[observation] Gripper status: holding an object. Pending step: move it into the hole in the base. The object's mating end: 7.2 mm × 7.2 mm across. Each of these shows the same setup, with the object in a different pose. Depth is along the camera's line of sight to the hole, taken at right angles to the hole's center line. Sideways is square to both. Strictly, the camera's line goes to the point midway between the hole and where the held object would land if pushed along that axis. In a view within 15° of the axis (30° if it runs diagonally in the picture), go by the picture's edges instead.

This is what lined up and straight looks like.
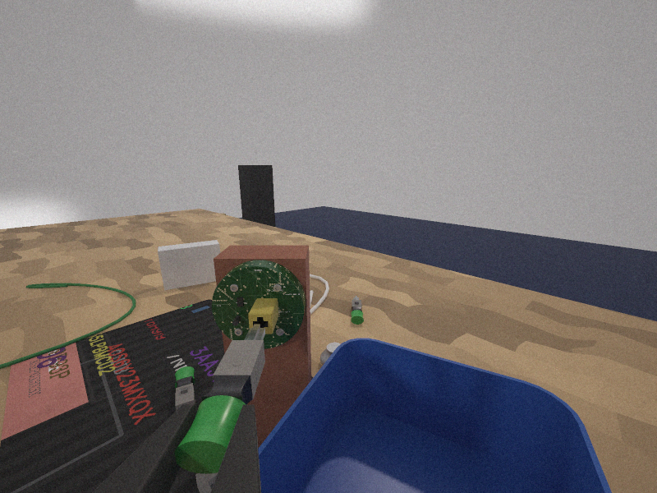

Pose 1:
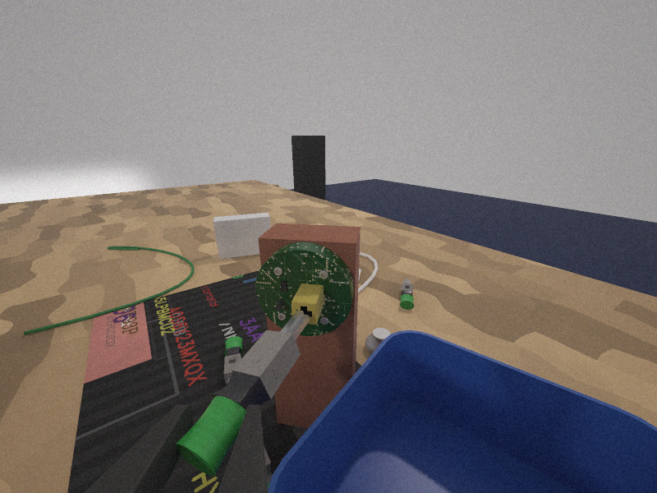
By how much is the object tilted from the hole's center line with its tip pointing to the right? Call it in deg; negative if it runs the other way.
11
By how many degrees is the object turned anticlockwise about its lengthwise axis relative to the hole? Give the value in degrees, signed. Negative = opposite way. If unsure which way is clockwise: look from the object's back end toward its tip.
14
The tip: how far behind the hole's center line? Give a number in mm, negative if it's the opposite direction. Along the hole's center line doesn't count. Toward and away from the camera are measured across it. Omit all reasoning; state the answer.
-0.1
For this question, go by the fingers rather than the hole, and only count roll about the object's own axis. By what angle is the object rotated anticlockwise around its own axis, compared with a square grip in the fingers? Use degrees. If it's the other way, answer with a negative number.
17
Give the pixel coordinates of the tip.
(302,316)
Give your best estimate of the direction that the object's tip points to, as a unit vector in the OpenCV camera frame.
[0.42, -0.46, 0.79]
